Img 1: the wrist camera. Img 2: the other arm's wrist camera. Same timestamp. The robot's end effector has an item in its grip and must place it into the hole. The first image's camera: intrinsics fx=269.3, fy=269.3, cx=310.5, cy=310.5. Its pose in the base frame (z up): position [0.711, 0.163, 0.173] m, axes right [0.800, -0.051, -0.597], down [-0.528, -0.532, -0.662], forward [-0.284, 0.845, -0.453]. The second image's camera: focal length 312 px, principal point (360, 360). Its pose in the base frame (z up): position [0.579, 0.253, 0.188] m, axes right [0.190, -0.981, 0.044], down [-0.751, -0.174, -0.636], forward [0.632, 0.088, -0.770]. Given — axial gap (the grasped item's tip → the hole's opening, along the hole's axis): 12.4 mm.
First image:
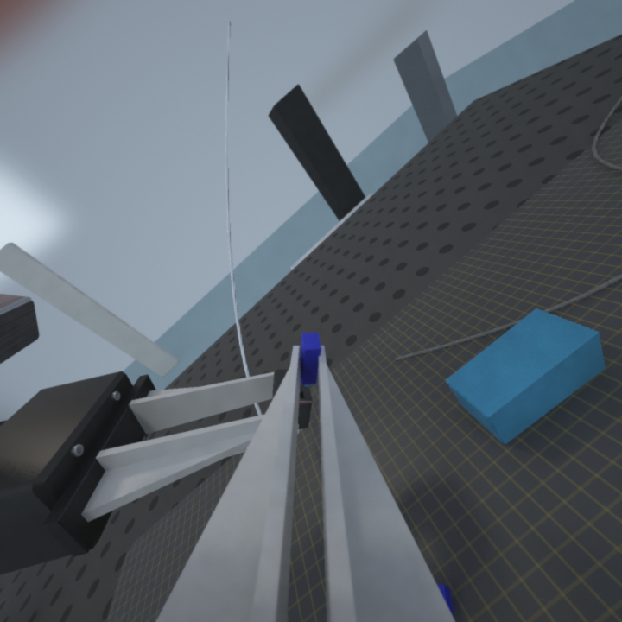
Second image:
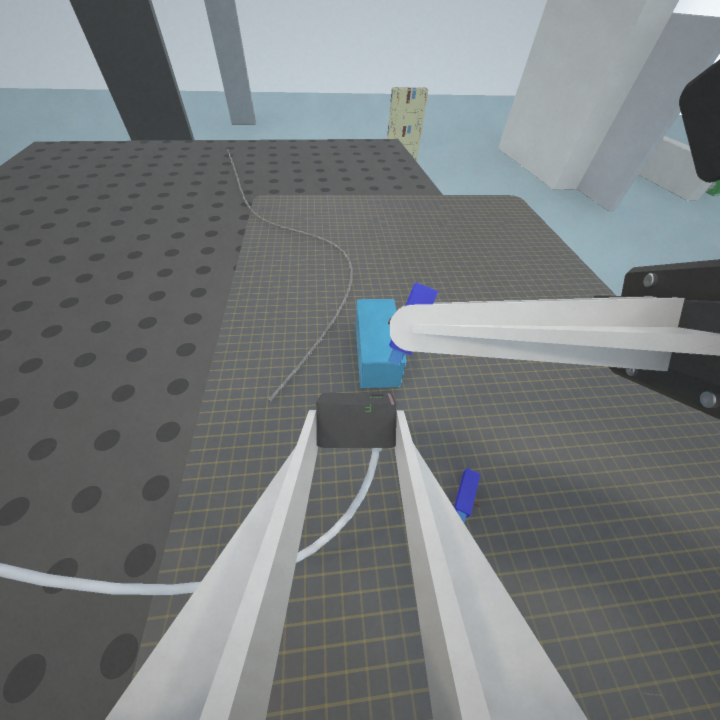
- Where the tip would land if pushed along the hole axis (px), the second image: (393, 395)
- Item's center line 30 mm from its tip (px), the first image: (311, 341)
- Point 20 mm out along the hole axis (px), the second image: (378, 343)
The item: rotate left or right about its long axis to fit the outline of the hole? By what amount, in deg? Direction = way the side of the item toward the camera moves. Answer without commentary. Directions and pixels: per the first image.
Left, 1°
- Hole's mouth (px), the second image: (377, 395)
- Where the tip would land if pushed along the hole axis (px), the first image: (304, 403)
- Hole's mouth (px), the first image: (301, 395)
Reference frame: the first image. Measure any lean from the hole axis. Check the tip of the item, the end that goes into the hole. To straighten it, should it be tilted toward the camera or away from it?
Toward the camera
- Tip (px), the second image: (394, 363)
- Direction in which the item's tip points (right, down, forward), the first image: [-0.07, 0.71, 0.70]
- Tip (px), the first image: (306, 382)
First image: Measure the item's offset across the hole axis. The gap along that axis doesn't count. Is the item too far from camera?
No
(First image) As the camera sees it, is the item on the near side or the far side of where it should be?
the near side
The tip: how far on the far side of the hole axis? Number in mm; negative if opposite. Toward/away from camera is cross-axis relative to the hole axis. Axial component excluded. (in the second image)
1
